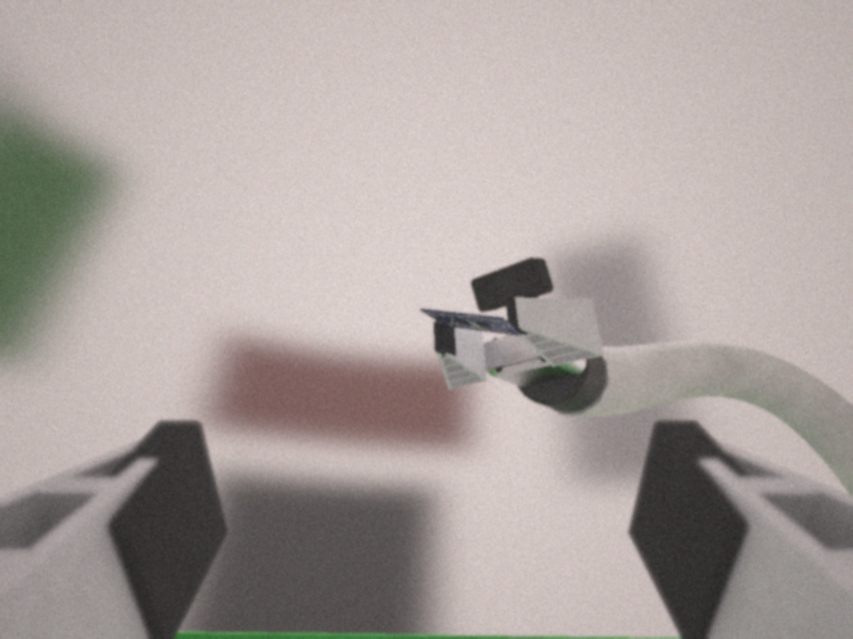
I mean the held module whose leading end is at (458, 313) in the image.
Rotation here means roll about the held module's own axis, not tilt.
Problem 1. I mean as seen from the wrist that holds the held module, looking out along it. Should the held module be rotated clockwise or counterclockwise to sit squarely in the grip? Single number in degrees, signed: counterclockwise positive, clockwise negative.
-21
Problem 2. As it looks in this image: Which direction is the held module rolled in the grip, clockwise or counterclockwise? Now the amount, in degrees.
21° clockwise
